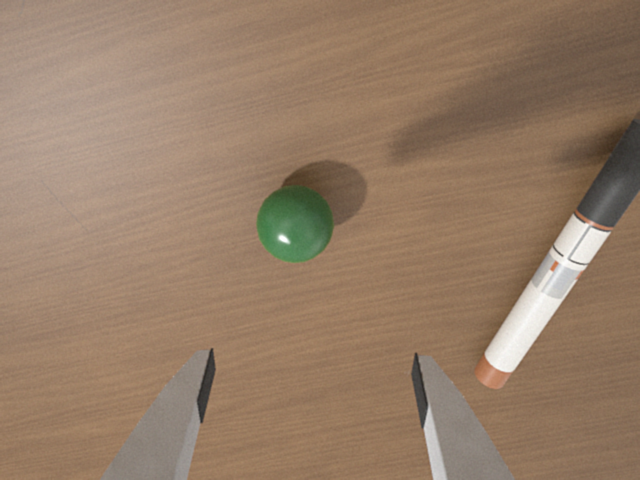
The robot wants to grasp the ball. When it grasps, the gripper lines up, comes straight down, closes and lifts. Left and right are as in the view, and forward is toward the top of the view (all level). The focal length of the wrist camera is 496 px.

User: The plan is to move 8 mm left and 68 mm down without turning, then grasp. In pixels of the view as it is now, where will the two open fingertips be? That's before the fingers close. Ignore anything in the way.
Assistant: (225, 234) and (366, 237)

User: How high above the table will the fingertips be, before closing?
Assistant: 19 mm

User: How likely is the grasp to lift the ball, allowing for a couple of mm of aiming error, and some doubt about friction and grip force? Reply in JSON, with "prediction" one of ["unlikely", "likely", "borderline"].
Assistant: {"prediction": "borderline"}

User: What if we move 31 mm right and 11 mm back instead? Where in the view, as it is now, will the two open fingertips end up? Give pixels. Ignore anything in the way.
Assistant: (322, 385) and (512, 389)

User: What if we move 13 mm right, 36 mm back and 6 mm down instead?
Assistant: (269, 421) and (438, 425)

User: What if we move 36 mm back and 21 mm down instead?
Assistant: (237, 385) and (394, 389)
